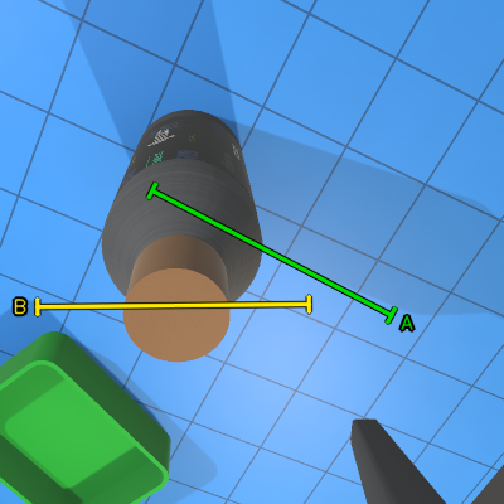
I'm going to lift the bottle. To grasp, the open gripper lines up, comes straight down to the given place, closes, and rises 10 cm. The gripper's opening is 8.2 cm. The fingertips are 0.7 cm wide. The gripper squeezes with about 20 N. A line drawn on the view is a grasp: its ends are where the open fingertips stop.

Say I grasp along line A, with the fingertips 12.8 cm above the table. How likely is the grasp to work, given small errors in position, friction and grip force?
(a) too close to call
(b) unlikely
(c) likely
b
